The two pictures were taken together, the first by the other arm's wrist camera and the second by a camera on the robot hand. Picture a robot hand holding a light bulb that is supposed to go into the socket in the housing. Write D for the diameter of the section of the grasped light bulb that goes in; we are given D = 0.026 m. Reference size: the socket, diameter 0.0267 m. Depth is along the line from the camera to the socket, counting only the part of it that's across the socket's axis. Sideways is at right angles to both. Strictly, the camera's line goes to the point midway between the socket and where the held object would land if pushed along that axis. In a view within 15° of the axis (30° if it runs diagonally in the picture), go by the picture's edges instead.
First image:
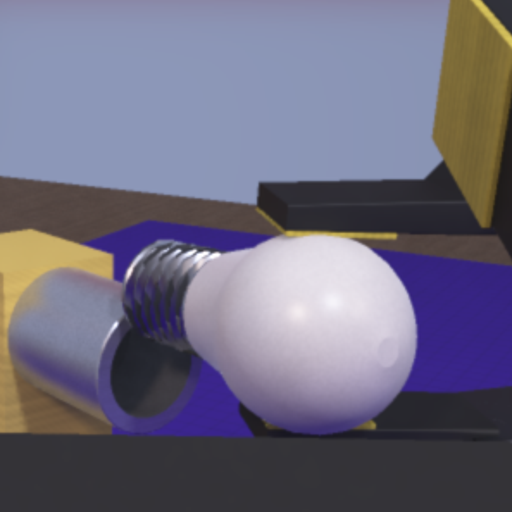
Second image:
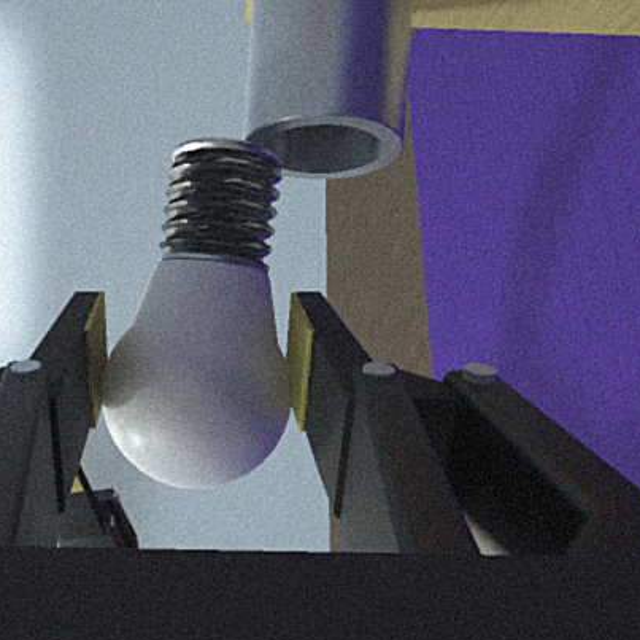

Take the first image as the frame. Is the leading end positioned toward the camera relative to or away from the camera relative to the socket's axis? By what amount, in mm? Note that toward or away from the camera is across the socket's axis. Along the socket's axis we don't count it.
9 mm toward

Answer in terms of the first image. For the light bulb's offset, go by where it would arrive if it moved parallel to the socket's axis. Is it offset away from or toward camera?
Toward

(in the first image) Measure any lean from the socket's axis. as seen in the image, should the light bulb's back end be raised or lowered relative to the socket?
it should be lowered.

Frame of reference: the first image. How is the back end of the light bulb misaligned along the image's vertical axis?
Tilted up

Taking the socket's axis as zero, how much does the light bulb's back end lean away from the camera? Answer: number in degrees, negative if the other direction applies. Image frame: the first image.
-4

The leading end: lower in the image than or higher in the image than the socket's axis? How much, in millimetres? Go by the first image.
19 mm higher

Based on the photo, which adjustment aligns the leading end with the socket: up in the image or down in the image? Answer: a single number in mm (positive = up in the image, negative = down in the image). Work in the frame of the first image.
-19

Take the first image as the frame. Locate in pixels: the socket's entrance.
[152, 366]

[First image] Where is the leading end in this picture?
[160, 289]

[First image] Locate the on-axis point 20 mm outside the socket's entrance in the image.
[204, 389]

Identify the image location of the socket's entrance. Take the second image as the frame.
[320, 151]

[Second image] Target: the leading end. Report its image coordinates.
[227, 157]

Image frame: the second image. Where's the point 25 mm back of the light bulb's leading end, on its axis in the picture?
[212, 268]

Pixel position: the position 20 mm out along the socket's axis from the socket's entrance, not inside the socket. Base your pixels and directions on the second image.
[314, 239]

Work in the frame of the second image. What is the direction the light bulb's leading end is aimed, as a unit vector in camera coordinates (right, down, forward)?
[0.13, -0.99, 0.00]

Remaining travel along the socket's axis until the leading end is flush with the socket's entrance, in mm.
3 mm

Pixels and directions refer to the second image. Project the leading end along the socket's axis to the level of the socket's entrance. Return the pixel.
[228, 145]

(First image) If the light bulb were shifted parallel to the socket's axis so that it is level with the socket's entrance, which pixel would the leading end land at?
[153, 287]
